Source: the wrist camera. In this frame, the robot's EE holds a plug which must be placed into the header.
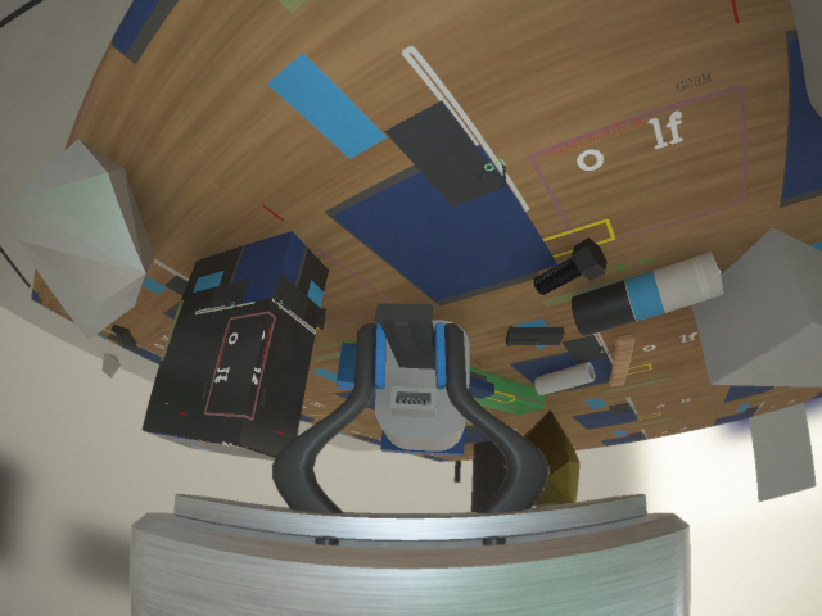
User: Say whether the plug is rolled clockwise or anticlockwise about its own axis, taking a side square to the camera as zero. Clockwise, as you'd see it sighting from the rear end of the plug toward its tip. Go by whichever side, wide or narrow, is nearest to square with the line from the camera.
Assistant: Clockwise

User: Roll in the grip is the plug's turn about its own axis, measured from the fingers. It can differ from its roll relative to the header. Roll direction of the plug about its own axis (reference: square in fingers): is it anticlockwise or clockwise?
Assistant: Clockwise

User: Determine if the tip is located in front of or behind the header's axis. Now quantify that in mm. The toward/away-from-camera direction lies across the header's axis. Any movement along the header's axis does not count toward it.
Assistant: Behind, 2.6 mm

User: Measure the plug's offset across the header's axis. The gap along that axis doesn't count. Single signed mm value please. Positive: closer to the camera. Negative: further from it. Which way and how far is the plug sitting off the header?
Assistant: -2.6

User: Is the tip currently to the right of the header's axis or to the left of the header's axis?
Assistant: Right

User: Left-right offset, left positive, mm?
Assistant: -4.0 mm

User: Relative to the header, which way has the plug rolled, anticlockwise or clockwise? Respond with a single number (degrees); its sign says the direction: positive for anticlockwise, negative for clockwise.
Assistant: -3

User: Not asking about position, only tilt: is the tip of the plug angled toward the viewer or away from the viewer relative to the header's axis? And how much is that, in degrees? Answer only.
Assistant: Toward, 6°
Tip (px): (419, 362)
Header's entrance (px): (413, 398)
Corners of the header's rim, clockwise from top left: (396, 391), (431, 392), (430, 405), (395, 403)
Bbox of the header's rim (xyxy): [395, 391, 431, 405]
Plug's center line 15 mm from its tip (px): (412, 339)
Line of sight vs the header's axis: 17°
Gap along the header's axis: 28.4 mm
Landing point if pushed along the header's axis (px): (422, 390)
